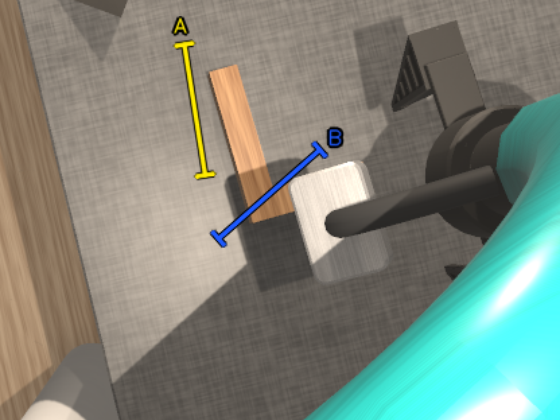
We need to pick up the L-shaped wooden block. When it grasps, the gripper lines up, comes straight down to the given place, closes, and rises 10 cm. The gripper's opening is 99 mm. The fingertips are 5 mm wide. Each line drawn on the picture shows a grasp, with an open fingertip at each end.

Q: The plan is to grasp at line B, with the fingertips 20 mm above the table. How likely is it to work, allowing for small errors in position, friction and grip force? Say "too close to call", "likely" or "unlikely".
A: likely
